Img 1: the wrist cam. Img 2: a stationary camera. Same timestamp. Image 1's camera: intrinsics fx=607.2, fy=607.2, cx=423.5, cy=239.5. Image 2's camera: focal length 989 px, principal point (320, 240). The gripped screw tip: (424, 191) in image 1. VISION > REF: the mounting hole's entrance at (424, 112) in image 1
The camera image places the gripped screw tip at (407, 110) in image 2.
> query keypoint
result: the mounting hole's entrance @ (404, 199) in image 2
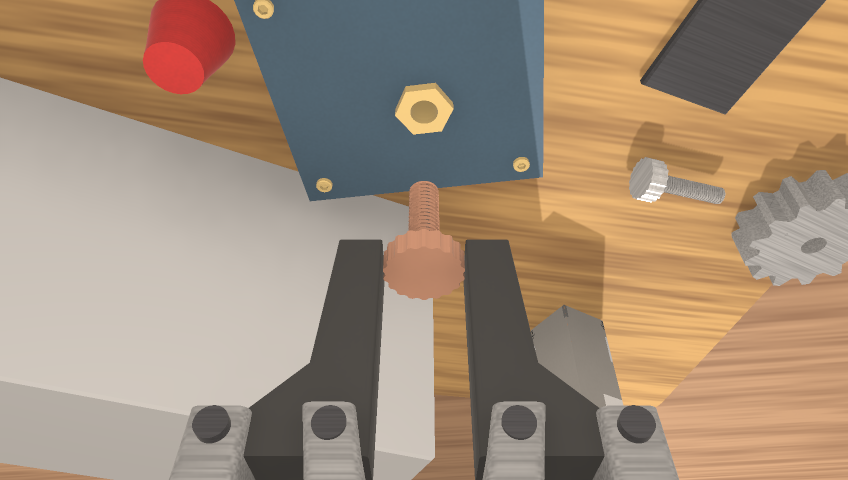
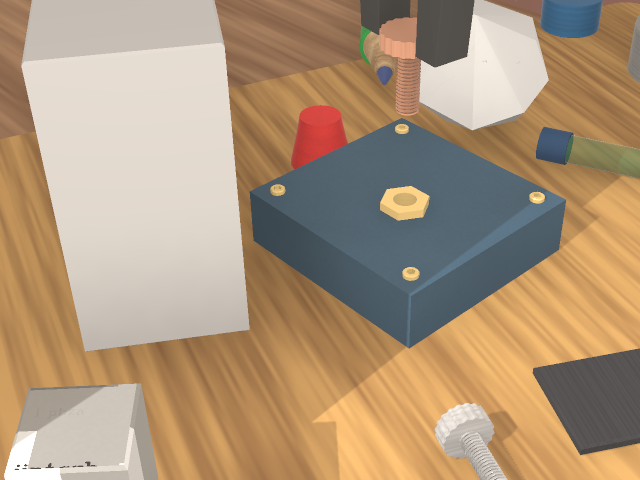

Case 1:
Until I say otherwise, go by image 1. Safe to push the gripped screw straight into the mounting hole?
Yes. It's lined up and straight, so push it straight in.
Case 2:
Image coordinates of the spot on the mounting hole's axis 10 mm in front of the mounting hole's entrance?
(424, 139)
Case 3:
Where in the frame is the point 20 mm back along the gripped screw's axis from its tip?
(424, 267)
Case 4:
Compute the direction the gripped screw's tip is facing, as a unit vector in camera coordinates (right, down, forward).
[0.00, -0.73, 0.69]
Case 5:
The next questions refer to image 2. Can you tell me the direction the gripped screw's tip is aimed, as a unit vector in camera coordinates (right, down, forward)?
[0.02, 0.81, 0.59]
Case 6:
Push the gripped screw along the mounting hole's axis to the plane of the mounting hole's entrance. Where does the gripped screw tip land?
(404, 199)
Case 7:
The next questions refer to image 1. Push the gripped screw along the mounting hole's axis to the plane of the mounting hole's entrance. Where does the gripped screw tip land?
(424, 112)
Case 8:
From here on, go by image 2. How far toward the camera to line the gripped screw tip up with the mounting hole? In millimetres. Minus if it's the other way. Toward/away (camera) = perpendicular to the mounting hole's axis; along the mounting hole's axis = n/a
0
